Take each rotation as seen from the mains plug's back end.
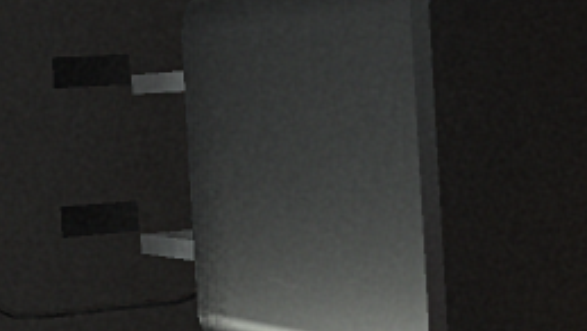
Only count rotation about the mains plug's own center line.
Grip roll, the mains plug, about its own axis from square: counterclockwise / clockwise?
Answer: counterclockwise
